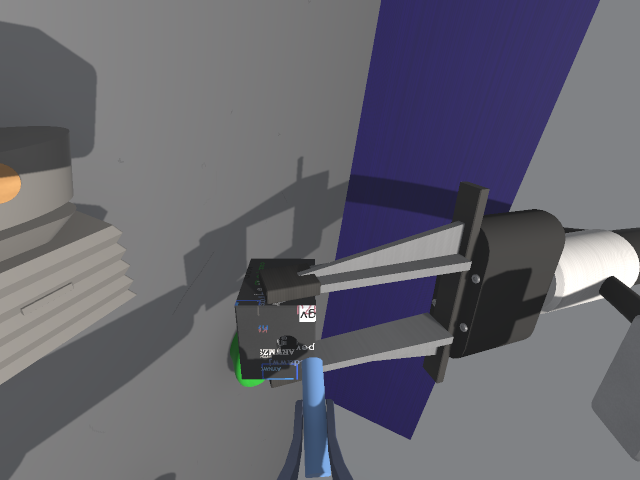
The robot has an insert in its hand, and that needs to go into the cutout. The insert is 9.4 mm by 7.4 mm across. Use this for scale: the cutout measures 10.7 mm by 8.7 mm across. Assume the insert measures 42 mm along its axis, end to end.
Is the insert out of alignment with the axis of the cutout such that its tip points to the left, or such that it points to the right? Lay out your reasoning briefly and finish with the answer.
Tip at (311, 362)
30 mm back along its center line: (316, 437)
If it were straight, that would be at (312, 423)
The difference has a component of 5.0 px to the right
At about 2.66 px/mm, that's 5.0 / 2.66 = 1.9 mm
Its rear end leans asin(1.9 / 30) = 4° that way, so its tip points to the left
Final answer: left

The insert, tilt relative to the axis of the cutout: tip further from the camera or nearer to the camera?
nearer
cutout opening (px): (287, 344)
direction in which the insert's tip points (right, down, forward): [-0.07, -0.70, 0.71]
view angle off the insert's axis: 65°
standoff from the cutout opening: 10.0 mm
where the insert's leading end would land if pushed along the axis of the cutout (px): (311, 346)
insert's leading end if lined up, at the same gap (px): (285, 359)
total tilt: 21°
